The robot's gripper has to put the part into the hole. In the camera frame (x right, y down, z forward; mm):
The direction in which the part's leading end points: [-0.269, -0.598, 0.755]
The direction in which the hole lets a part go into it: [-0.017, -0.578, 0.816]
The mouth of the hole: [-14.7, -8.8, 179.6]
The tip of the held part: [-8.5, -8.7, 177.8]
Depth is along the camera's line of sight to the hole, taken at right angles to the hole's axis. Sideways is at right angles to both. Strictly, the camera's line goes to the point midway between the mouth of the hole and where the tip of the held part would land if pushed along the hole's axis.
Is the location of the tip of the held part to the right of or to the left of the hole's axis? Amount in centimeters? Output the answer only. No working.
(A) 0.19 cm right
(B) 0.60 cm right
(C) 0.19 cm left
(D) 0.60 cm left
B

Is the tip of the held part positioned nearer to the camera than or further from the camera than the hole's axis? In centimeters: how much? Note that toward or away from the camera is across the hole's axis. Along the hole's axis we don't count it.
0.15 cm nearer

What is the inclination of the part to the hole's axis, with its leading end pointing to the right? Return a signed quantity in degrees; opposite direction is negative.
-15

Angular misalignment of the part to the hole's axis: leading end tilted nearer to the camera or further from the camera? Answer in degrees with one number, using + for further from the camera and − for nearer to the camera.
-2
